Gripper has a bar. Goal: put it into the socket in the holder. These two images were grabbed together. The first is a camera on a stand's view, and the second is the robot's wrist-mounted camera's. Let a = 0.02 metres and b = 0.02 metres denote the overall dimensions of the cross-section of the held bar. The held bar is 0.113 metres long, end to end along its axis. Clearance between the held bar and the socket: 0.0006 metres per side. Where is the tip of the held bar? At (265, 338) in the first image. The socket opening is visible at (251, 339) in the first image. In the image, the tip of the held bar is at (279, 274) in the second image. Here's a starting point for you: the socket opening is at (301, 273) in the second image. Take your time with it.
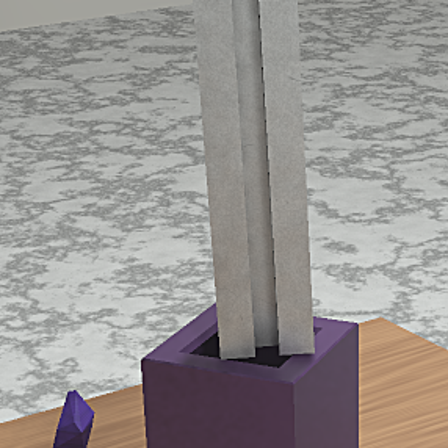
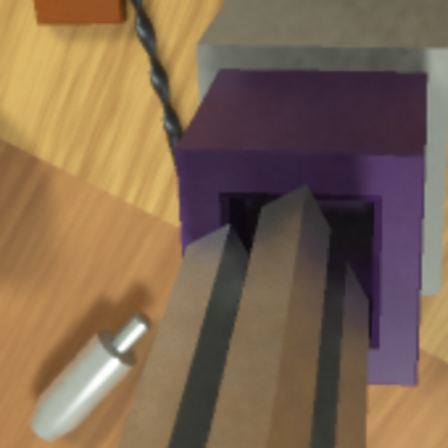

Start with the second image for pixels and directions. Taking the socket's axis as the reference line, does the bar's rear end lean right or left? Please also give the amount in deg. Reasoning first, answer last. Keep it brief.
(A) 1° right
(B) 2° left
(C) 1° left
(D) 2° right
Tip at (279, 274)
50 mm back along its center line: (253, 420)
If it were straight, that would be at (240, 421)
The difference has a component of 12.6 px right
At about 8.41 px/mm, that's 12.6 / 8.41 = 1.5 mm
Its rear end leans asin(1.5 / 50) = 2° that way, so its tip points left
Final answer: D
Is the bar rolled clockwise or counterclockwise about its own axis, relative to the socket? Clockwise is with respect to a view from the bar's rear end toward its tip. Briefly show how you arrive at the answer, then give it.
Across its tip, its midline runs from (220, 303) to (338, 244)
Matched to the socket, that would run from (212, 273) to (346, 275)
So it's rolled about 28° counterclockwise
Final answer: Counterclockwise
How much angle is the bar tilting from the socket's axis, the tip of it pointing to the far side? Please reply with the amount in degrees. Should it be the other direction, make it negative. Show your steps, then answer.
Tip at (279, 274)
50 mm back along its center line: (253, 420)
If it were straight, that would be at (240, 421)
The difference has a component of 3.7 px to the near side
At about 7.54 px/mm, that's 3.7 / 7.54 = 0.5 mm
Its rear end leans asin(0.5 / 50) = 1° that way, so its tip points to the far side
Final answer: 1
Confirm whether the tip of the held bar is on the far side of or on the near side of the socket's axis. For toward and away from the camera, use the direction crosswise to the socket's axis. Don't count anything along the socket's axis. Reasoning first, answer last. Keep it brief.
The second image: tip at (279, 274), socket at (301, 273)
The first image: tip at (265, 338), socket at (251, 339)
Let g be the gap along the axis, d the offset away from the second image's camera, and s the offset to the right in the second image
s ≈ -3.2 mm
In the second image it looks 1.0 mm out along the axis: 0.35 g + 0.94 d + 0.02 s = 1.0
In the first image it looks 0.1 mm out along the axis: 0.92 g + 0.29 d + 0.25 s = 0.1
Solving: g = 0.7 mm, d = 0.9 mm
Final answer: Far side
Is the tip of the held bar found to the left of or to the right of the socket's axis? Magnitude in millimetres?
3.2 mm left
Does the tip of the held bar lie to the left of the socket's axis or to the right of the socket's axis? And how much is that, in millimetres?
3.2 mm left
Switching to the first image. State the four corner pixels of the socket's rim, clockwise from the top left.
(186, 350), (229, 316), (315, 329), (276, 364)
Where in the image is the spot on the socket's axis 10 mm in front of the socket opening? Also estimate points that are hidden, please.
(250, 296)
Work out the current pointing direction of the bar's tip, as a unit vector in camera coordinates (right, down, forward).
[0.04, 0.89, 0.45]
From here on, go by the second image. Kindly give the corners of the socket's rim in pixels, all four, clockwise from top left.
(227, 200), (373, 203), (371, 341), (233, 338)
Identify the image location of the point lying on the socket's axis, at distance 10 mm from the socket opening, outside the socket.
(295, 297)
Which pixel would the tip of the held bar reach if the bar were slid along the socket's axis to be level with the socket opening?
(279, 272)
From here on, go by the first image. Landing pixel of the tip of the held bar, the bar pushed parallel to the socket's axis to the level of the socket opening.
(265, 341)
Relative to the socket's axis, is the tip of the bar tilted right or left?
Right
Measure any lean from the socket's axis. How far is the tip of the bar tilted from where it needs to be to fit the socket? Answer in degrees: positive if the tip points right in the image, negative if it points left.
+2°
